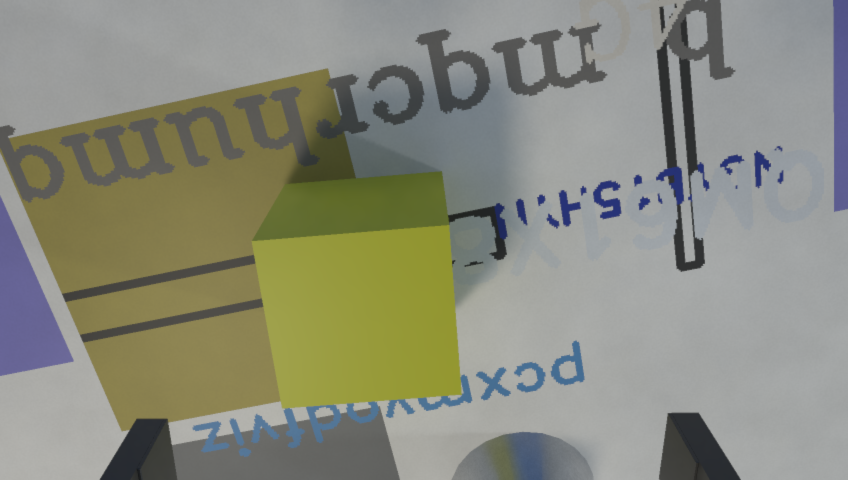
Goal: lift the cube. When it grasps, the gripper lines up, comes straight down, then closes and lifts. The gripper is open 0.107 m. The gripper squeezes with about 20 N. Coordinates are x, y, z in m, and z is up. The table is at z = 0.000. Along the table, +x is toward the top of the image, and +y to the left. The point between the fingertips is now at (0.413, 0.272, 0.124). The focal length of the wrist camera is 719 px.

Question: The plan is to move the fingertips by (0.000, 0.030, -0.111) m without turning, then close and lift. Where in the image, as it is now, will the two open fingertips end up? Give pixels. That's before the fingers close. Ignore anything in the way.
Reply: (184, 256) and (480, 253)

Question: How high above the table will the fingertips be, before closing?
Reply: 0.013 m

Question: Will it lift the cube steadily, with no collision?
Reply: Yes
